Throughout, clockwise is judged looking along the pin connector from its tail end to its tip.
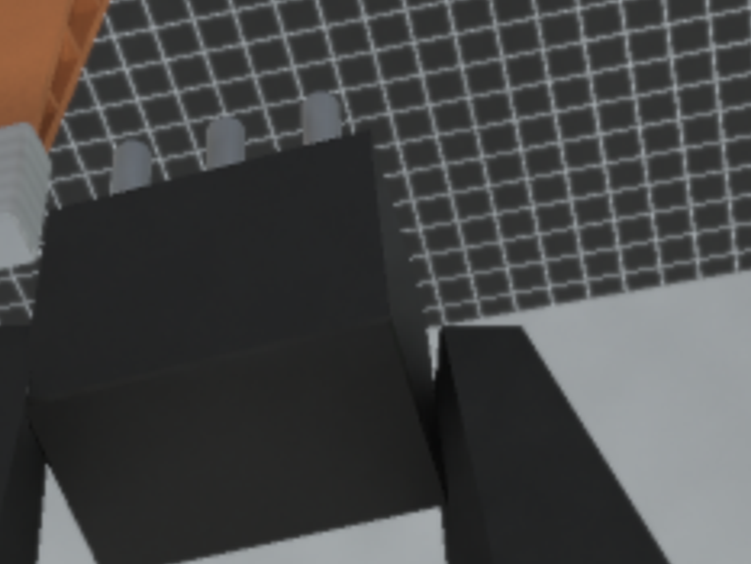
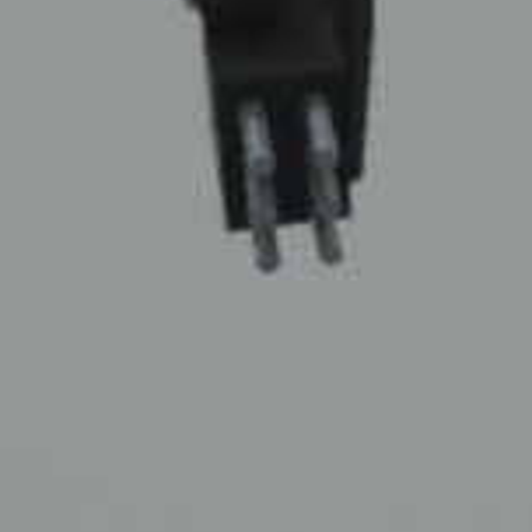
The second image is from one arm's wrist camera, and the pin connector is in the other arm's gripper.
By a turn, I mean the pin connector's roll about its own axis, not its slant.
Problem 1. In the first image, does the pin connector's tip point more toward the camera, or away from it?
away
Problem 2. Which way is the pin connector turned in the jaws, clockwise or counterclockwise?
counterclockwise
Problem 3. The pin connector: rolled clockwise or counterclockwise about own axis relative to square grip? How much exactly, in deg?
16.8° counterclockwise
